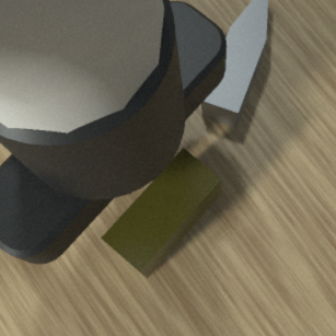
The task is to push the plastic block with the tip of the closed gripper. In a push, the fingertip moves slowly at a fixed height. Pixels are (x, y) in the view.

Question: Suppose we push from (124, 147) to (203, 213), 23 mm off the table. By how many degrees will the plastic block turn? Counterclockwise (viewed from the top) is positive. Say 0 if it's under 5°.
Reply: -54
